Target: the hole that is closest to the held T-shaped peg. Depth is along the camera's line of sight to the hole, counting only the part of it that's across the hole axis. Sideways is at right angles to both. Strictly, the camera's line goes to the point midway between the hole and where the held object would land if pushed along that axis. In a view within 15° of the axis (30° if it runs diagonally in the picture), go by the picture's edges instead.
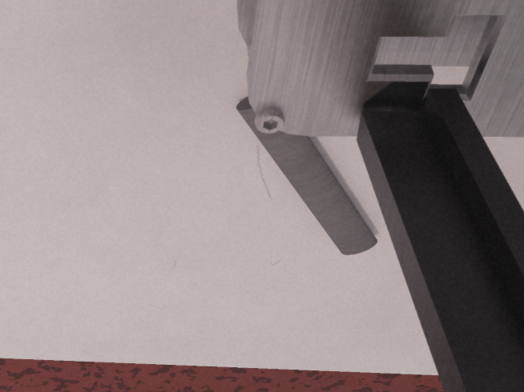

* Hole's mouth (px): [430, 59]
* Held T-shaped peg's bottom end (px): [401, 123]
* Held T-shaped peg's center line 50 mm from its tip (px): [476, 294]
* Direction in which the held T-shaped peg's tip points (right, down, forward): [0.00, -0.58, 0.82]
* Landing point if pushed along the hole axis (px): [399, 116]
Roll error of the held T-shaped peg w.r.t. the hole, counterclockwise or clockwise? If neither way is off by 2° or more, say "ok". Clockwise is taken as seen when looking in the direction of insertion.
ok
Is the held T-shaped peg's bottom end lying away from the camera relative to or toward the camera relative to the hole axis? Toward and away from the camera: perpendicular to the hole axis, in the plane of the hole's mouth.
Away
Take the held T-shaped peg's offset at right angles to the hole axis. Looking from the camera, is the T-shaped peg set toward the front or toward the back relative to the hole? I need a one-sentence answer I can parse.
It is set toward the back.
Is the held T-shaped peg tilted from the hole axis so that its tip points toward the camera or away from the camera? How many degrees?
Away, 12°
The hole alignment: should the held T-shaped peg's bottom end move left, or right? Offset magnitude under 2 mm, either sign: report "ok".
Right
